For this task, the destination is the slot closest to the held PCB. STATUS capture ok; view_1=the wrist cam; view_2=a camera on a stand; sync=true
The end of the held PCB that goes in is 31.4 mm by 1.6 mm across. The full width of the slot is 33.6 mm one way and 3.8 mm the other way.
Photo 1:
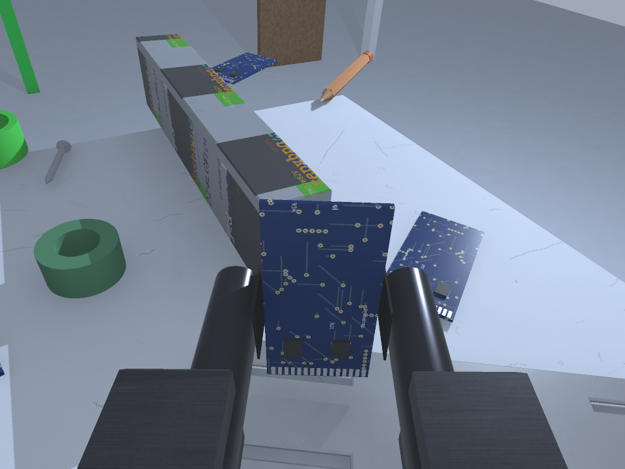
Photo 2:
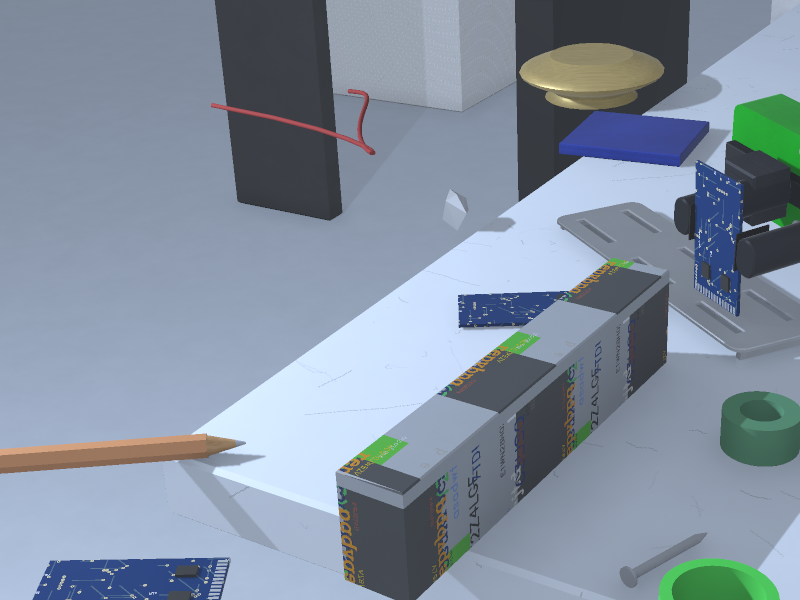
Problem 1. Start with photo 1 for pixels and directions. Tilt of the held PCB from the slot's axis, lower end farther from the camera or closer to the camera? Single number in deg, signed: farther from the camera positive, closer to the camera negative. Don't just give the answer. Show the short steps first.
Lower end at (317, 374)
50 mm back along its center line: (324, 248)
If it were straight, that would be at (333, 256)
The difference has a component of 7.9 px farther from the camera
At about 2.7 px/mm, that's 7.9 / 2.7 = 2.9 mm
Its back end leans asin(2.9 / 50) = 3° that way, so its lower end points closer to the camera
Final answer: -3

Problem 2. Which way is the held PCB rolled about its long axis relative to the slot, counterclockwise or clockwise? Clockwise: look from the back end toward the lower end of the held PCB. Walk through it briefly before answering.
Across its lower end, its midline runs from (267, 372) to (367, 375)
Matched to the slot, that would run from (267, 370) to (367, 378)
So it's rolled about 3° counterclockwise
Final answer: Counterclockwise

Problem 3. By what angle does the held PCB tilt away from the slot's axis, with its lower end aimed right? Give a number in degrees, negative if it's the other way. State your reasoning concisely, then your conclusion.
Lower end at (317, 374)
50 mm back along its center line: (324, 248)
If it were straight, that would be at (333, 256)
The difference has a component of 9.5 px left
At about 4.07 px/mm, that's 9.5 / 4.07 = 2.3 mm
Its back end leans asin(2.3 / 50) = 3° that way, so its lower end points right
Final answer: 3

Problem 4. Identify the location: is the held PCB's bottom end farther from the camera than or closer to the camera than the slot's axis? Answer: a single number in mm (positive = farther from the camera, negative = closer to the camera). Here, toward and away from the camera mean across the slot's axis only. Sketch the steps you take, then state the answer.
Photo 1: lower end at (317, 374), slot at (300, 373)
Photo 2: lower end at (716, 301), slot at (718, 316)
Let g be the gap along the axis, d the offset away from photo 1's camera, and s the offset to the right in photo 1
s ≈ 5.5 mm
In photo 1 it looks 0.3 mm out along the axis: 0.55 g + 0.84 d - 0.03 s = 0.3
In photo 2 it looks 6.4 mm out along the axis: 0.9 g - 0.25 d + 0.37 s = 6.4
Solving: g = 4.2 mm, d = -2.2 mm
Final answer: -2.2
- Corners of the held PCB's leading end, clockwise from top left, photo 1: (267, 370), (367, 373), (367, 377), (267, 374)
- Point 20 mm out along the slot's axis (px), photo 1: (303, 334)
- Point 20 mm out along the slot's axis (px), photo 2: (720, 275)
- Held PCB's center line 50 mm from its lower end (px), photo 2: (718, 200)
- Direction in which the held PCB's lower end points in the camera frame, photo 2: [0.09, 0.87, 0.49]
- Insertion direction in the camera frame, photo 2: [0.05, 0.90, 0.43]
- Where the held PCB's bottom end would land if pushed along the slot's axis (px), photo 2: (715, 310)
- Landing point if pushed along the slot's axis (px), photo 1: (316, 381)
